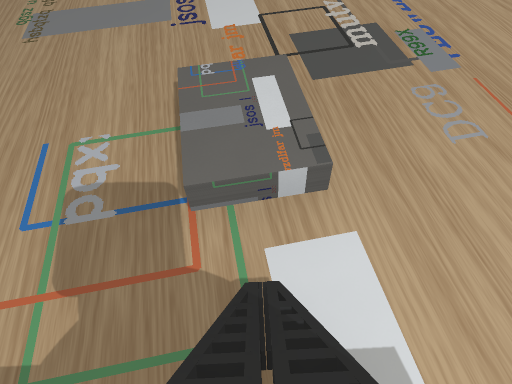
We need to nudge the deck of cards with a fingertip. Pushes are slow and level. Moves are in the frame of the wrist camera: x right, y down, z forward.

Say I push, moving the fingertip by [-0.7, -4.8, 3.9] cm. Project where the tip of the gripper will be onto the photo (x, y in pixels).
[245, 161]

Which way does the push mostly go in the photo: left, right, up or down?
up

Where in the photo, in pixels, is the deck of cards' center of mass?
[244, 122]

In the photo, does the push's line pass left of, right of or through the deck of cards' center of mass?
Through it

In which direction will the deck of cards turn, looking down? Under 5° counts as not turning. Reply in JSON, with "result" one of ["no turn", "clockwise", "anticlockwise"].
{"result": "no turn"}
